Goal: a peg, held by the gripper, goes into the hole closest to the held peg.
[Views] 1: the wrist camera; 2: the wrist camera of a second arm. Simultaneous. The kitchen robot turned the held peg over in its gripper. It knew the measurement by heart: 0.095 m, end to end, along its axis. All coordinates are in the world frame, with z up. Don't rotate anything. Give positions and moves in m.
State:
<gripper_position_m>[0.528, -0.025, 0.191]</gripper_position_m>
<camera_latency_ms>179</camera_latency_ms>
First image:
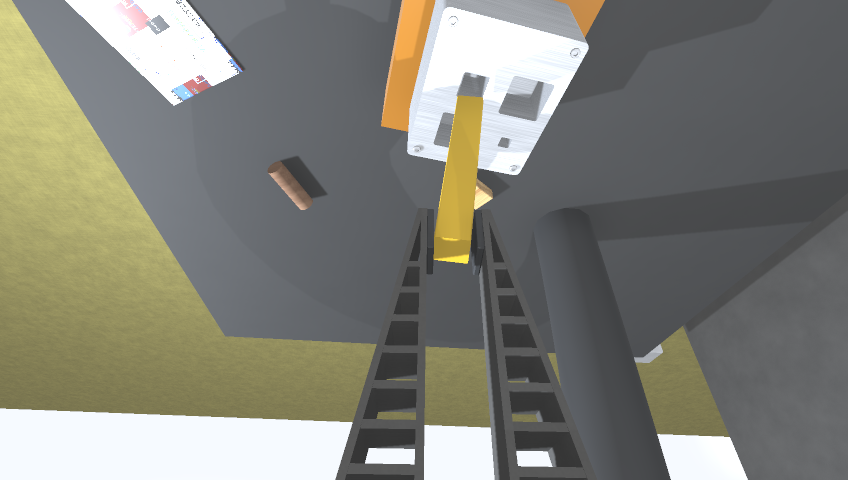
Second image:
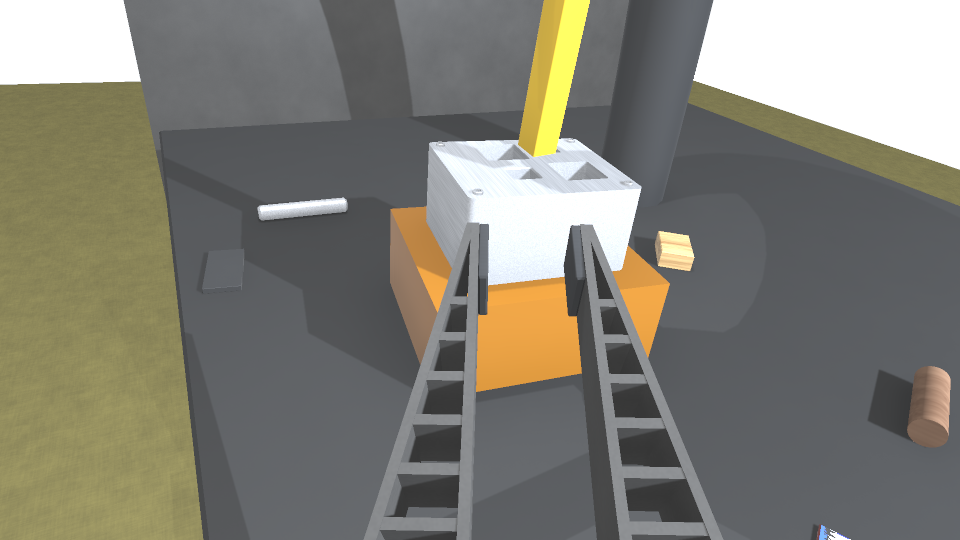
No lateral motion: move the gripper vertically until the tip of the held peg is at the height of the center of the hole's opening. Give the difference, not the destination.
[0.000, 0.000, -0.013]
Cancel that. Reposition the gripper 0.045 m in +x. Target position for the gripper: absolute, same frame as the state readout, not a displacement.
[0.573, -0.025, 0.191]
